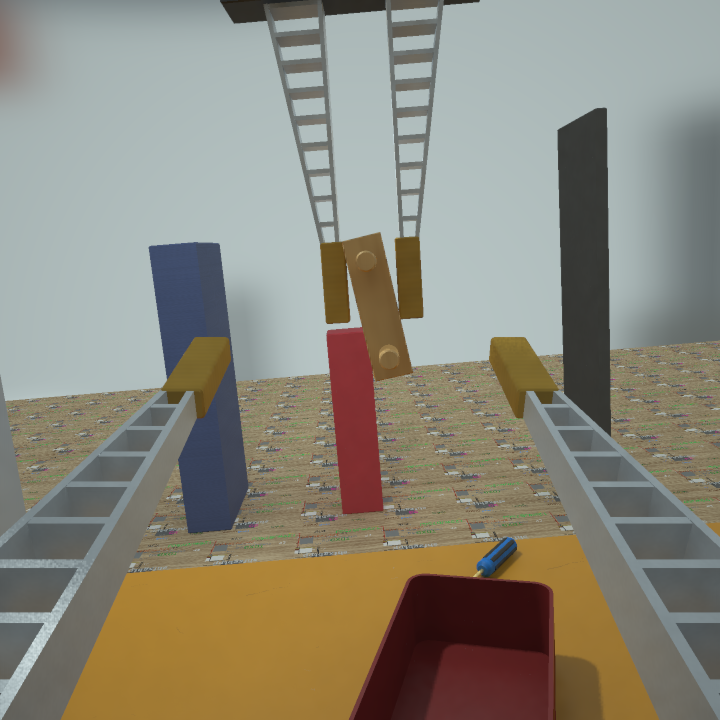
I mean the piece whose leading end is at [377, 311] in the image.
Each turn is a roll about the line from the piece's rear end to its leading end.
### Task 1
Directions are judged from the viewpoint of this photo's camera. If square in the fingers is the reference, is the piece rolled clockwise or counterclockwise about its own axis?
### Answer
counterclockwise
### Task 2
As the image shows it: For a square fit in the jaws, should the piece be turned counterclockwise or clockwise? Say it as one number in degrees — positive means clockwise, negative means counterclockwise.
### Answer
+10
